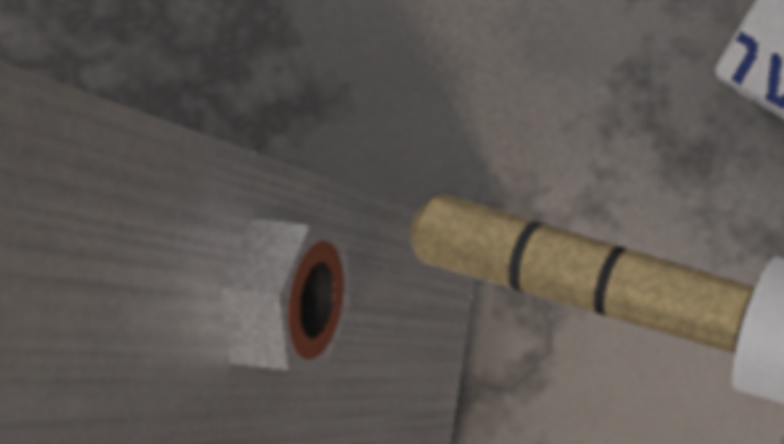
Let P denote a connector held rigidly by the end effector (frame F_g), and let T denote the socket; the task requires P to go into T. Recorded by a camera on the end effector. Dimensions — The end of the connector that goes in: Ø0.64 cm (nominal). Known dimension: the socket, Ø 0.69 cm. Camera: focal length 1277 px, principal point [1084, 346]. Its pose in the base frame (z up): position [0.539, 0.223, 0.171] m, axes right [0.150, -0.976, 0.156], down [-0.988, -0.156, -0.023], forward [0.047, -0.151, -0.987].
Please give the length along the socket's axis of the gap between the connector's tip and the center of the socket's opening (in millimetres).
9 mm

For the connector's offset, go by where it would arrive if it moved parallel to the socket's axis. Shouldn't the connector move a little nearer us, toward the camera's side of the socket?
No

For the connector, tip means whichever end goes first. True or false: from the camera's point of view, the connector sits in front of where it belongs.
True

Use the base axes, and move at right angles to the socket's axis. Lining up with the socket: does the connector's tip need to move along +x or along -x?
-x

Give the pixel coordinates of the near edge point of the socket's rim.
[299, 299]

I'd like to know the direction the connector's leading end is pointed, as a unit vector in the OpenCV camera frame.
[-0.96, -0.29, -0.08]

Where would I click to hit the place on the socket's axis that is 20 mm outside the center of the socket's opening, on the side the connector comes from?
[552, 329]

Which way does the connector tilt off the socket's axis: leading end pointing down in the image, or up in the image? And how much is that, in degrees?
up, 9°

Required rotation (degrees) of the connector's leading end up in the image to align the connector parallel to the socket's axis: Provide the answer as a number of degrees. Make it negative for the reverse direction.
-9

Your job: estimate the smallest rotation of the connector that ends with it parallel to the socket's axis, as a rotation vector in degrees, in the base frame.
[4, 0, 9]

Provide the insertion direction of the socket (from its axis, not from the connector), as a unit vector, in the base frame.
[-0.03, 1.00, 0.00]

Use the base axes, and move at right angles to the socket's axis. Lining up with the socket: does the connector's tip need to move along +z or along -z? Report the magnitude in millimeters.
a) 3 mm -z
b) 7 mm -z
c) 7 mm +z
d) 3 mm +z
a

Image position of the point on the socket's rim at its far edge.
[333, 301]

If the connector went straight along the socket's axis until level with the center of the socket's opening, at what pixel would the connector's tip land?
[316, 210]

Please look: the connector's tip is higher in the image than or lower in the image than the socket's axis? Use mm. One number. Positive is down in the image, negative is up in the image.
-8

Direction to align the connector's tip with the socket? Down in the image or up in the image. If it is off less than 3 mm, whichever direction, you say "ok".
down

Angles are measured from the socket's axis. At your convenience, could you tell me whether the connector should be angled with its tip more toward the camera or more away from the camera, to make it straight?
Toward

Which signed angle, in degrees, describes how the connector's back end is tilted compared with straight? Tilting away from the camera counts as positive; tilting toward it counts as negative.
-4°

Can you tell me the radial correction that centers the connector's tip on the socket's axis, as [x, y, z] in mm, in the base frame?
[-7.7, -0.2, -2.8]

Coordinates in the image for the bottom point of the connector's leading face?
[416, 249]

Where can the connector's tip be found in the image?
[423, 225]

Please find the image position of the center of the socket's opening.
[317, 300]
